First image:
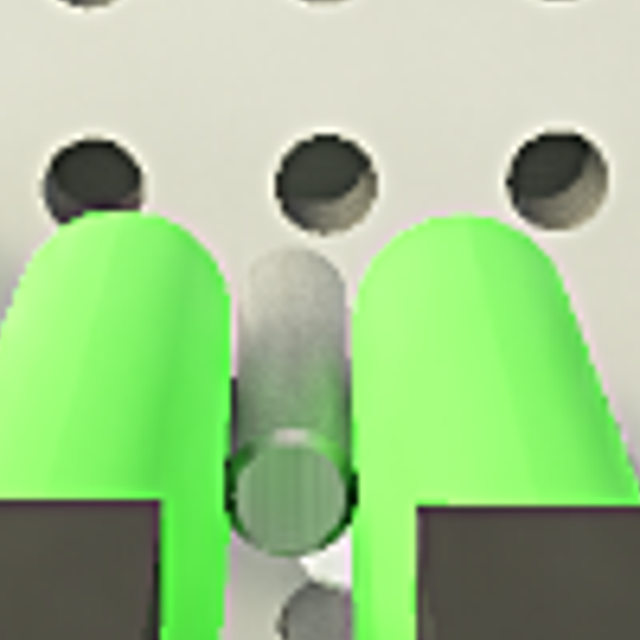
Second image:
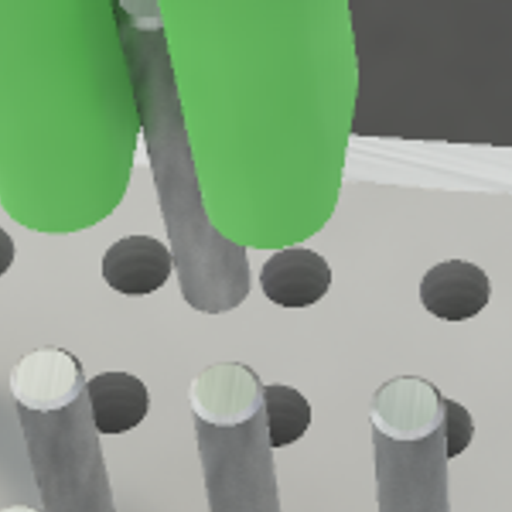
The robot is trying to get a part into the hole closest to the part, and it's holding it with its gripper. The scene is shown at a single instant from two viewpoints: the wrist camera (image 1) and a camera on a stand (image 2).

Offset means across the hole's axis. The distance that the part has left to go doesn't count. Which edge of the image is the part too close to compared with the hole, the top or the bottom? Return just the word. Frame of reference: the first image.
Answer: bottom
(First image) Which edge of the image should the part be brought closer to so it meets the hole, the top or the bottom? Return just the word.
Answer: top
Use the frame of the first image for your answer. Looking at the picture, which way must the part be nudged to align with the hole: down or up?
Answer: Up
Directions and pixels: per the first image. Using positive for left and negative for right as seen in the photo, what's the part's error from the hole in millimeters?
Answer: +2.9 mm
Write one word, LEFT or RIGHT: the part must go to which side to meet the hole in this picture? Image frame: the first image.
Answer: RIGHT
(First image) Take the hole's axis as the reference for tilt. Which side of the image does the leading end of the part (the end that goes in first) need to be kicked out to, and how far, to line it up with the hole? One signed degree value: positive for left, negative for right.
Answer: 2.3°
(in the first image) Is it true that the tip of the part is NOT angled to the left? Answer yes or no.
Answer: yes
